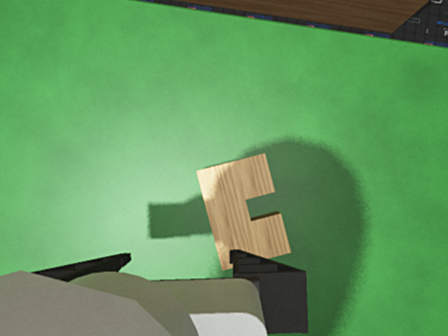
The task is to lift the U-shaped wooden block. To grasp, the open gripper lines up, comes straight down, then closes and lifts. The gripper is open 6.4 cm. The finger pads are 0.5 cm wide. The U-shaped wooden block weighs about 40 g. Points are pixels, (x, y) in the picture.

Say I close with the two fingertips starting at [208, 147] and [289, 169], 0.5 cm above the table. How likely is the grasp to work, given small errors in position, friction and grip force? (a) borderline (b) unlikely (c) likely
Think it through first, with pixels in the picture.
Way in: clear.
The fingers overlap it by 1.4 cm from their tips.
They only catch its edge, so the first finger pushes it aside.
Answer: b
